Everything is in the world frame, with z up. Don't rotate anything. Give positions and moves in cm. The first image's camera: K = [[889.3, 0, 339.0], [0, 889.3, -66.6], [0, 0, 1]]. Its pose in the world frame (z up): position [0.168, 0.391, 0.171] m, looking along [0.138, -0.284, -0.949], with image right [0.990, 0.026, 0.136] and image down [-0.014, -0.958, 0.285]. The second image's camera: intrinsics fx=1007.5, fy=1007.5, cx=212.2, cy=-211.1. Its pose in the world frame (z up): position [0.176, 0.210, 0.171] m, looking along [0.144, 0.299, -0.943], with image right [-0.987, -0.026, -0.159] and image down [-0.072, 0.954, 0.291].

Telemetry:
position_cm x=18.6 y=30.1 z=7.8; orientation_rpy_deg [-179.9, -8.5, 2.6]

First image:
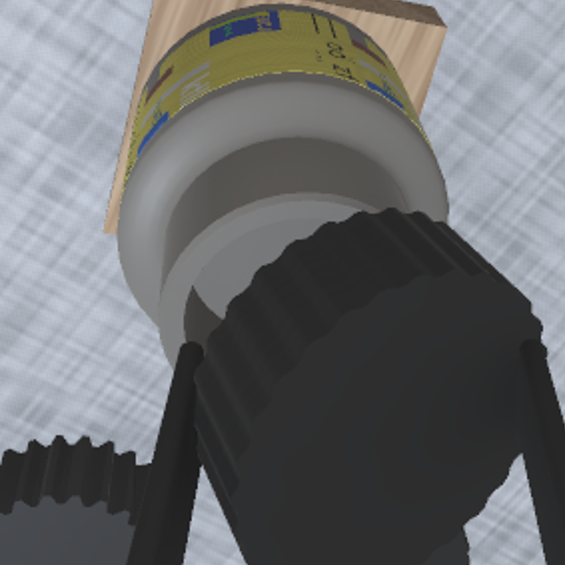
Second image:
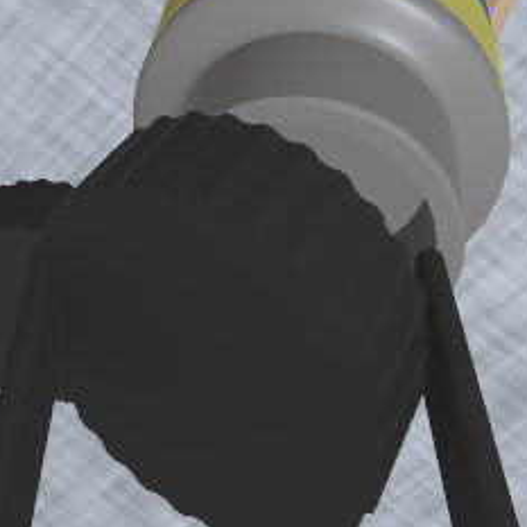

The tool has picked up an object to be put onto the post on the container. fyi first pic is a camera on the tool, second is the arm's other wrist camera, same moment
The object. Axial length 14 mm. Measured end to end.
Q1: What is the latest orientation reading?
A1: [-179.9, -8.5, 2.6]
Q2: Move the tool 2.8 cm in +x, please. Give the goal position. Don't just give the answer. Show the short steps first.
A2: Now at x=18.6 y=30.1 z=7.8
Move by x=2.8 y=0.0 z=0.0
x: 18.6 + 2.8 = 21.4
y: 30.1 + 0.0 = 30.1
z: 7.8 + 0.0 = 7.8
So: x=21.4 y=30.1 z=7.8
